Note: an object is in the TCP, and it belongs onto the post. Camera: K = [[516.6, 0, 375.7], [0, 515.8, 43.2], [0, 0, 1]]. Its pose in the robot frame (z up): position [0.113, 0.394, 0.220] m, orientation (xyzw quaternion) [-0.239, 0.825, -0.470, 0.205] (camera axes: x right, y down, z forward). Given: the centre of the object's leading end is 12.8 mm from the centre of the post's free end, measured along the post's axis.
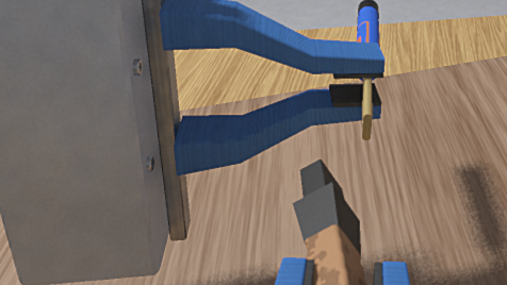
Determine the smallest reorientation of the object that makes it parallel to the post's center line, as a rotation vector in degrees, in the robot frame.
[1, 2, -11]
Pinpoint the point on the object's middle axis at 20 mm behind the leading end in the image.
[329, 229]
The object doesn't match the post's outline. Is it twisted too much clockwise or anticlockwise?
anticlockwise
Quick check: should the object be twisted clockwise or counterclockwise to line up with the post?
clockwise
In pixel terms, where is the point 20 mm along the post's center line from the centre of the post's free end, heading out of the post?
[366, 167]
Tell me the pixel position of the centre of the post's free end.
[367, 127]
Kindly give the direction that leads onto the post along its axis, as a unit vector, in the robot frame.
[0.61, -0.79, -0.09]
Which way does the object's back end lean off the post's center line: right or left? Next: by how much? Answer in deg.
11 degrees right
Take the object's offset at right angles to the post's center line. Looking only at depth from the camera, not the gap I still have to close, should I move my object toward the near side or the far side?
Toward the near side.
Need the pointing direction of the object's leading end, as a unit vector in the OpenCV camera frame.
[-0.20, -0.40, 0.89]
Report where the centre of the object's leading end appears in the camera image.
[321, 179]
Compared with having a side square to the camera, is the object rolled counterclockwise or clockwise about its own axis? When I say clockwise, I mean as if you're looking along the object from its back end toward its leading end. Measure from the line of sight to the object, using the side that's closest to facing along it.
counterclockwise
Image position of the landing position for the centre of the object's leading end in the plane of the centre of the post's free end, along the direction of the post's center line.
[325, 153]
